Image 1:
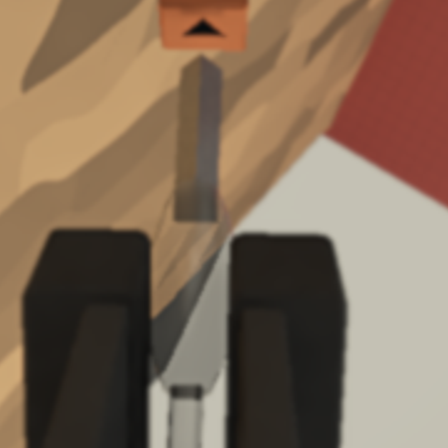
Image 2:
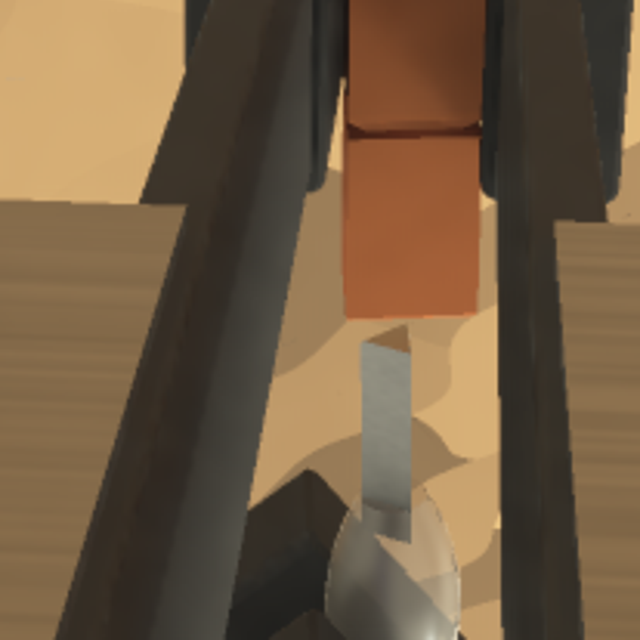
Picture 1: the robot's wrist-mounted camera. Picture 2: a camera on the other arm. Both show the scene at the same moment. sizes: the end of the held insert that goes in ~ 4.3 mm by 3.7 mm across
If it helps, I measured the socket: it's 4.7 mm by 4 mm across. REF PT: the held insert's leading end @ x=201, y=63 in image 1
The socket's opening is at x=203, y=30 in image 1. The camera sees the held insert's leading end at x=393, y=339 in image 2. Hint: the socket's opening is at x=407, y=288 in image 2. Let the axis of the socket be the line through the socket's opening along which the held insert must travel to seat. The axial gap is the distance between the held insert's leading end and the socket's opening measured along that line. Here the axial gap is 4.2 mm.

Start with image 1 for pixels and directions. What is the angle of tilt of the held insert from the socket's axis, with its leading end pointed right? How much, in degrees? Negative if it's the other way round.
+1

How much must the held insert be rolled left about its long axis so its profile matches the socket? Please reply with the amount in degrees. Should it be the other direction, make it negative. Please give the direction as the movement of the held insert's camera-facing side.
0

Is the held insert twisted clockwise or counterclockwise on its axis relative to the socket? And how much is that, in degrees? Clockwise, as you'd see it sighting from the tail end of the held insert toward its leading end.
0°

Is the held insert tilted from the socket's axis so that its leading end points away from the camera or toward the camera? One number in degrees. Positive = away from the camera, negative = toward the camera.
-1

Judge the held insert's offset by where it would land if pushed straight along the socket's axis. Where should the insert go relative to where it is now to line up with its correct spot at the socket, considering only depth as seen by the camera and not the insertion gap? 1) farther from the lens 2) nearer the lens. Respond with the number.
1

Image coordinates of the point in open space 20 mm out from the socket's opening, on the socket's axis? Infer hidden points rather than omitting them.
x=197, y=215

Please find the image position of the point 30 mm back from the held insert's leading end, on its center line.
x=188, y=359

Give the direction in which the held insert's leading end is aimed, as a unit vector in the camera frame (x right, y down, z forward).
[0.04, -0.94, 0.35]

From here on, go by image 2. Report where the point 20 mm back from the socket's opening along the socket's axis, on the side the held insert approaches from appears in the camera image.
x=402, y=521

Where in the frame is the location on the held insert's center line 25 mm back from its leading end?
x=393, y=621

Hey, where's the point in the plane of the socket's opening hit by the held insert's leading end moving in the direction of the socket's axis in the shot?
x=394, y=288

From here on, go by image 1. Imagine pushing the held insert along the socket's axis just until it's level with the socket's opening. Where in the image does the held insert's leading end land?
x=202, y=25
